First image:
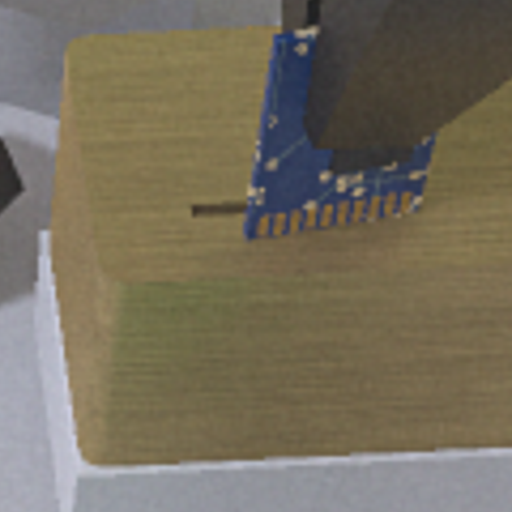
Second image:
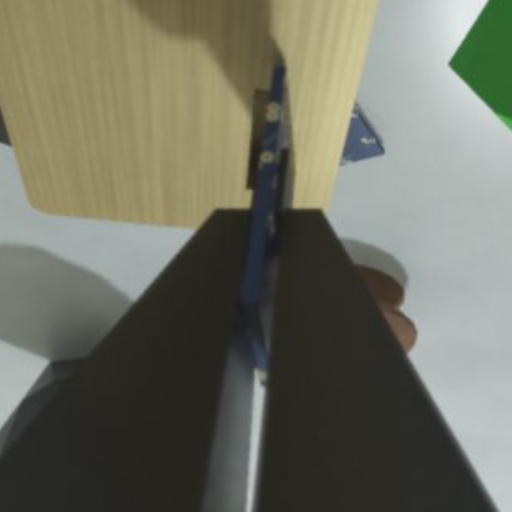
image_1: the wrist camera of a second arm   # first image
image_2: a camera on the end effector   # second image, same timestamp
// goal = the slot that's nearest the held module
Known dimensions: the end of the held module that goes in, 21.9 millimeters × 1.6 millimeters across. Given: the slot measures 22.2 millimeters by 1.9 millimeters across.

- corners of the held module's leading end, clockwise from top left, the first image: (242, 233), (413, 203), (418, 212), (246, 242)
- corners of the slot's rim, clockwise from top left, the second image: (254, 88), (270, 90), (258, 190), (245, 189)

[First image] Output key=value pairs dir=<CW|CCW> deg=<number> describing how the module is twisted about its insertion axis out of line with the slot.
dir=CCW deg=8.7

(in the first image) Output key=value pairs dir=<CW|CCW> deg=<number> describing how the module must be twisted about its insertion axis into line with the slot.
dir=CW deg=8.7
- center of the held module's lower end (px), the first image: (330, 222)
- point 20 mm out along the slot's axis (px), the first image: (305, 85)
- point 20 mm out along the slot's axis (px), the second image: (242, 274)
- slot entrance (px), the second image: (256, 143)
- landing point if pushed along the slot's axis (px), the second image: (286, 121)
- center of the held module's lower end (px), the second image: (285, 122)
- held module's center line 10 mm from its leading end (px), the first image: (342, 162)
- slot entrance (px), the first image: (281, 206)
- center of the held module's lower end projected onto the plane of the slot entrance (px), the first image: (329, 224)

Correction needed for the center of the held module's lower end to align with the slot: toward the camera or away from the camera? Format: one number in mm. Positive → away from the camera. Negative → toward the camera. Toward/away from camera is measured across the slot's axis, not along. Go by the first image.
1.6
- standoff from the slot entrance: 0.3 mm

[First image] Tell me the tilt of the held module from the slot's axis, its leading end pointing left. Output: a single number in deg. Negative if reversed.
-1.1
